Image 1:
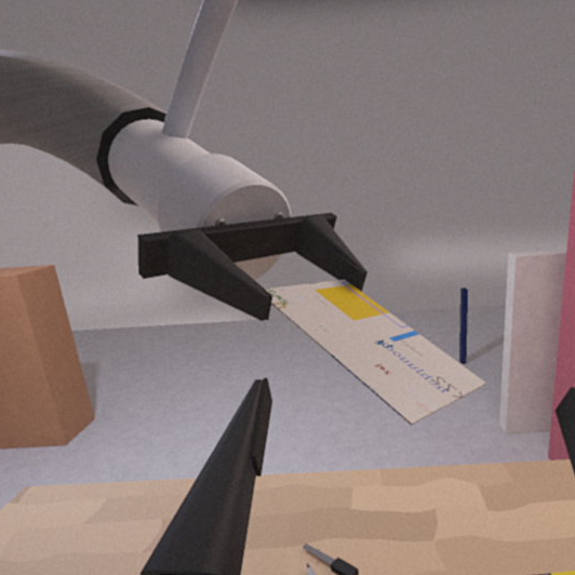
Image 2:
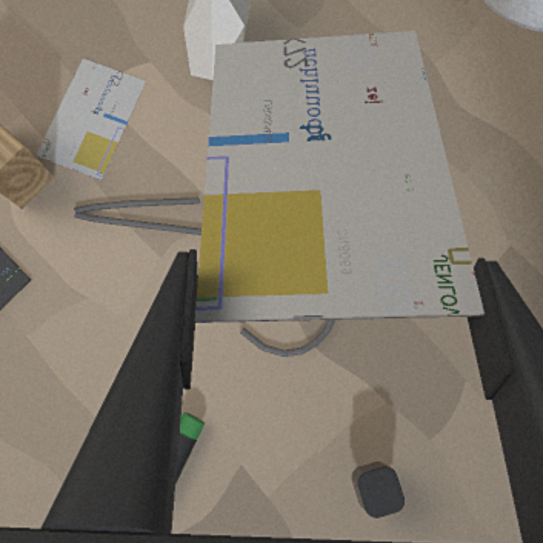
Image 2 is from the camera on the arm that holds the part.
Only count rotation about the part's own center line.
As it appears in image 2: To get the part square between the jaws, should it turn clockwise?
yes
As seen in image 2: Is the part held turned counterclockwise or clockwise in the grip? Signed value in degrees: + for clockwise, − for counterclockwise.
-7
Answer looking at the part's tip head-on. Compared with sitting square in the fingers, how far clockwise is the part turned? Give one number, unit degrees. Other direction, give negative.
7
